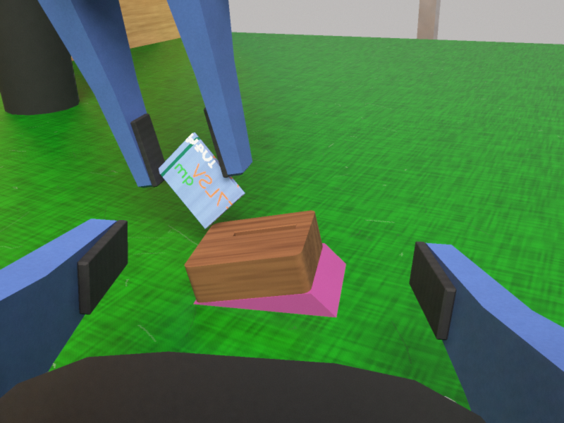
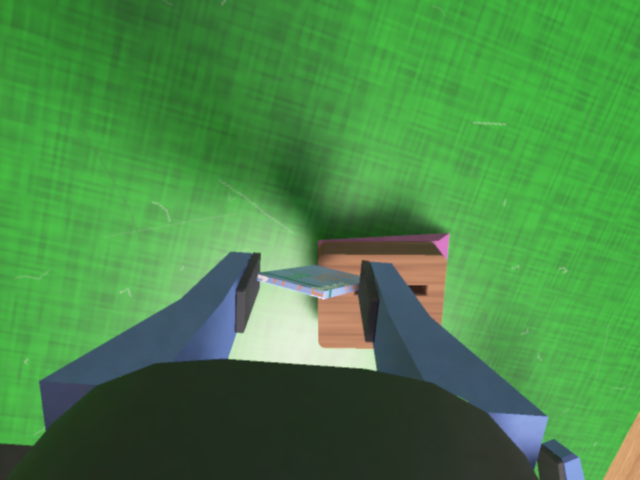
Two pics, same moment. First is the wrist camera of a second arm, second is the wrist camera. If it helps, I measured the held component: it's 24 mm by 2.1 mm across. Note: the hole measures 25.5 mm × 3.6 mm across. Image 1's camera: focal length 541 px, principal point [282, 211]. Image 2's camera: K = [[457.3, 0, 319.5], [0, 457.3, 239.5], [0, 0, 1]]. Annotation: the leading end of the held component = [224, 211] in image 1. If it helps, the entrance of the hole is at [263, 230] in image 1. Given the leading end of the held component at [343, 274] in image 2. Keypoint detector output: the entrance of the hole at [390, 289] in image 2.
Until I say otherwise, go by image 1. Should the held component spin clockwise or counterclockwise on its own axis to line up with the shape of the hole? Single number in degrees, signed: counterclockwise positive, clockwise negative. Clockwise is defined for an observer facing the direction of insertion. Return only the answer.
+4
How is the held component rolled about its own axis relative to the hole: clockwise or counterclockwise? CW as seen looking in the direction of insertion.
clockwise
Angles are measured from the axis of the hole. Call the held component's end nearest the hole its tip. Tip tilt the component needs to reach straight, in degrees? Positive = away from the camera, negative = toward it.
+26°
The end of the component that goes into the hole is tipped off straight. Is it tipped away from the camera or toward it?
toward
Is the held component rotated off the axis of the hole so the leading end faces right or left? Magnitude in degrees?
right, 23°
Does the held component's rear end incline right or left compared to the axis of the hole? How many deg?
left, 23°
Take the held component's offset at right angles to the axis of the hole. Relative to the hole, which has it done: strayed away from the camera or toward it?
away
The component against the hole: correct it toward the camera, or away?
toward the camera
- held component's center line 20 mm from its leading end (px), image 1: [194, 174]
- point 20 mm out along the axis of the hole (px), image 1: [250, 183]
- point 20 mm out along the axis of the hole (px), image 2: [398, 315]
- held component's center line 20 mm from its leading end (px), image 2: [311, 280]
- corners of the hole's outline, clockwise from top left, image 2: [354, 284], [426, 285], [426, 294], [354, 294]
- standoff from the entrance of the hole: 6.6 mm
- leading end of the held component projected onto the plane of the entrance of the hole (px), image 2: [343, 267]
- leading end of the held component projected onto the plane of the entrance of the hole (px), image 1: [229, 225]
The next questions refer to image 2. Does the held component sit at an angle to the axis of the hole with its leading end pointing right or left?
right
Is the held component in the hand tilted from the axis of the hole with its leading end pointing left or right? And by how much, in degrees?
right, 27°
